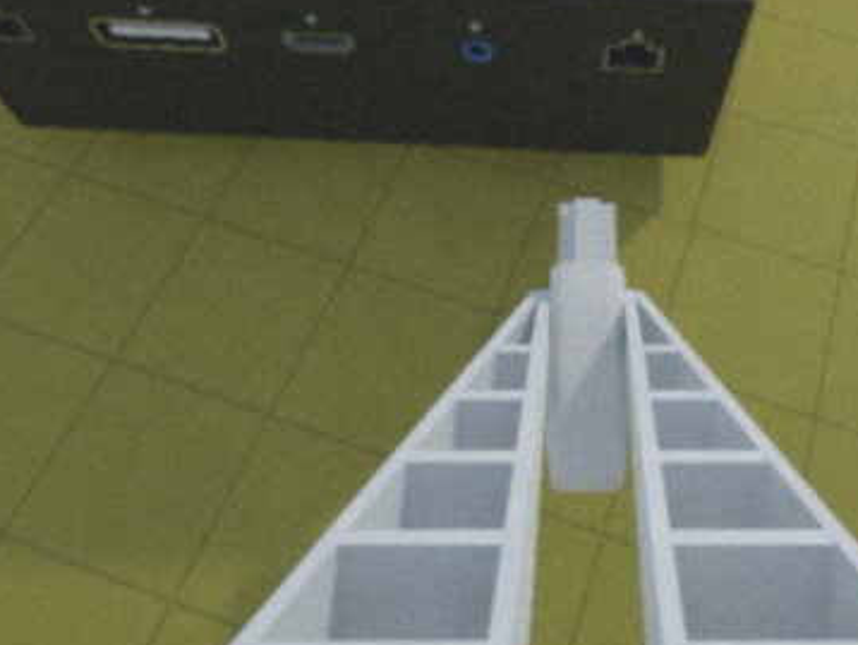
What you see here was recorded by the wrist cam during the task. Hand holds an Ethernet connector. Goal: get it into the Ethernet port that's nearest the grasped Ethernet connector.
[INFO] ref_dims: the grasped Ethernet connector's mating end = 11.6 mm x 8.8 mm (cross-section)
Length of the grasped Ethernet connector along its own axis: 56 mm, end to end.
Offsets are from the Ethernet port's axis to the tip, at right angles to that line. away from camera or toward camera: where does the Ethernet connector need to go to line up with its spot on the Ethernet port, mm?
toward camera, 4.2 mm

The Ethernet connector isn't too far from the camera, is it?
Yes, it is.

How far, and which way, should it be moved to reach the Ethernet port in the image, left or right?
10.2 mm right

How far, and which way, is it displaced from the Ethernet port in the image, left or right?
10.2 mm left
